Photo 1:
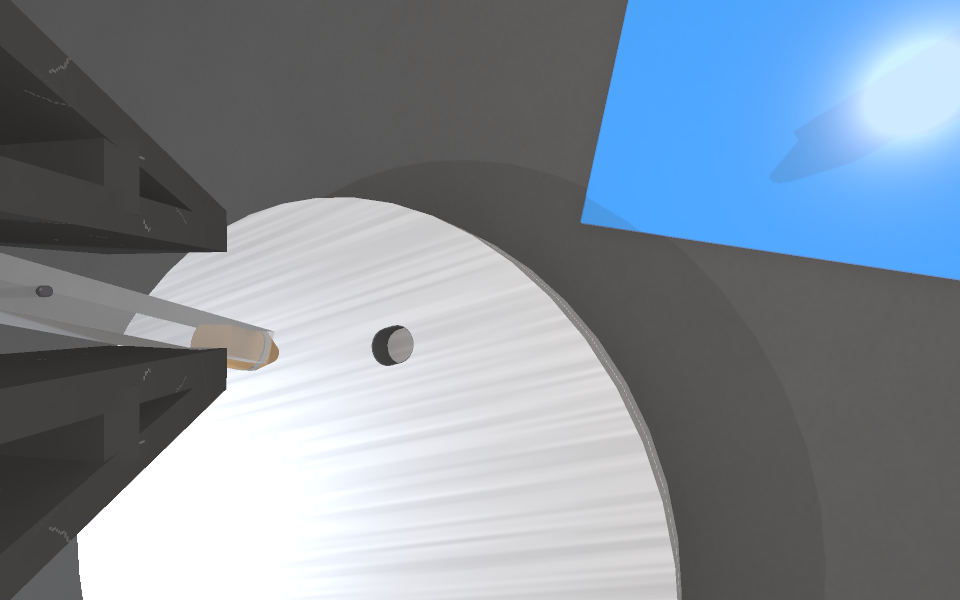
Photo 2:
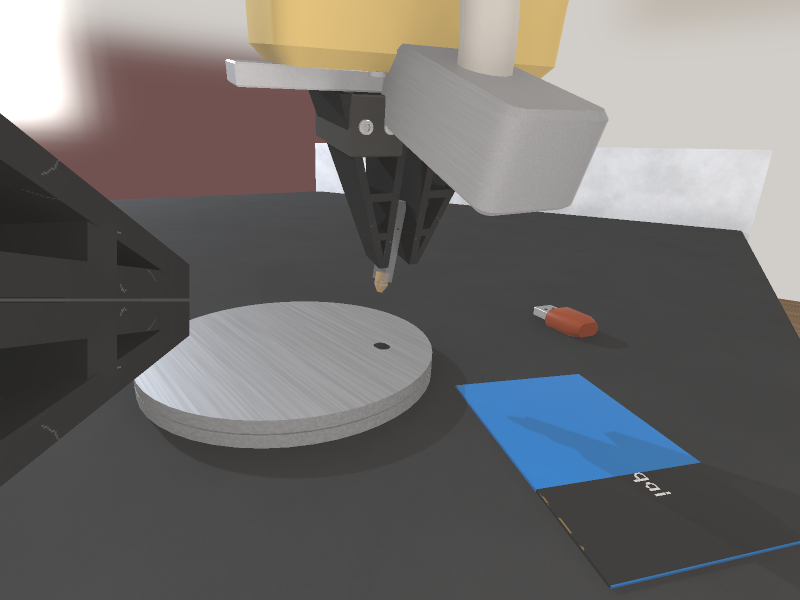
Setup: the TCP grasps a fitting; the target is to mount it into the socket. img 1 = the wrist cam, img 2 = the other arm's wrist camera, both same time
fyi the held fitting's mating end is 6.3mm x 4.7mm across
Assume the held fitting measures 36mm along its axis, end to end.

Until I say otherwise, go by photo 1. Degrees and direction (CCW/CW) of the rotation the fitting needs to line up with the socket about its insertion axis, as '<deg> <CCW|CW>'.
15 CCW
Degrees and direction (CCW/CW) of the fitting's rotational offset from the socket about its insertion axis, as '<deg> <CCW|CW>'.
15 CW
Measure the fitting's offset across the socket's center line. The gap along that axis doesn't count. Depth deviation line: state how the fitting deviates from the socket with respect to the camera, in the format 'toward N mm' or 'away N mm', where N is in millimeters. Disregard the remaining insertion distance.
away 2.2 mm
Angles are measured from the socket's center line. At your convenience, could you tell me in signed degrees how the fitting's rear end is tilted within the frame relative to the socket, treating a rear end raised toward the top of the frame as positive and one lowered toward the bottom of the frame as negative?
+12°
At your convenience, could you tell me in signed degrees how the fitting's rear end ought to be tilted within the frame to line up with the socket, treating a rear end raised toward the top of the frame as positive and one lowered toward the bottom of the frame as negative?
-12°
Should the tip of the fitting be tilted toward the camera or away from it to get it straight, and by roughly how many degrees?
Away from the camera, 5°
